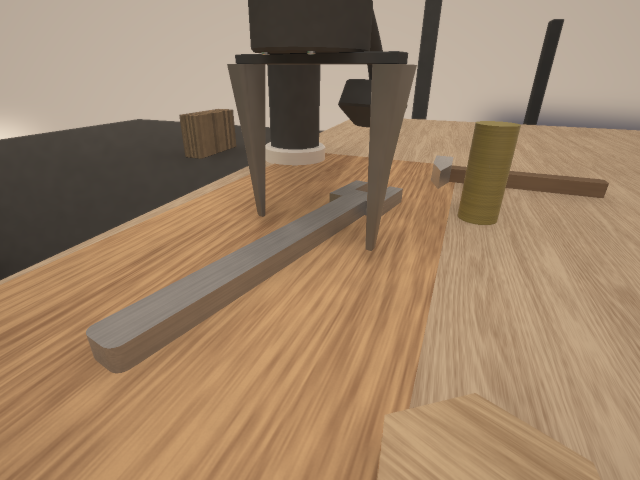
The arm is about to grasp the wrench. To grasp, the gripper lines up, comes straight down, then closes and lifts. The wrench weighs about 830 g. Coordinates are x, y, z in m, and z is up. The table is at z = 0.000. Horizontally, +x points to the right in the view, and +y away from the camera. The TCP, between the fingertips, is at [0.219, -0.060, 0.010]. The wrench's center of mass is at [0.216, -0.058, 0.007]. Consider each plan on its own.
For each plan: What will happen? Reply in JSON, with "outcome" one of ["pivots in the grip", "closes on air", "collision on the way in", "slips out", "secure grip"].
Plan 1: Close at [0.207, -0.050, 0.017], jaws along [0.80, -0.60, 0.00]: {"outcome": "closes on air"}
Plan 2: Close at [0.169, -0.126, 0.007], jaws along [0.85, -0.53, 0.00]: {"outcome": "pivots in the grip"}
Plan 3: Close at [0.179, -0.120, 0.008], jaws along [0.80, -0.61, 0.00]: {"outcome": "pivots in the grip"}
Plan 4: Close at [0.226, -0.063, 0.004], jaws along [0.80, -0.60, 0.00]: {"outcome": "secure grip"}
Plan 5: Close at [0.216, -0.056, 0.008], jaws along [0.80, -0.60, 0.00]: {"outcome": "secure grip"}
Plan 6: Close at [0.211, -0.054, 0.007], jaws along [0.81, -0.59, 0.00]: {"outcome": "secure grip"}
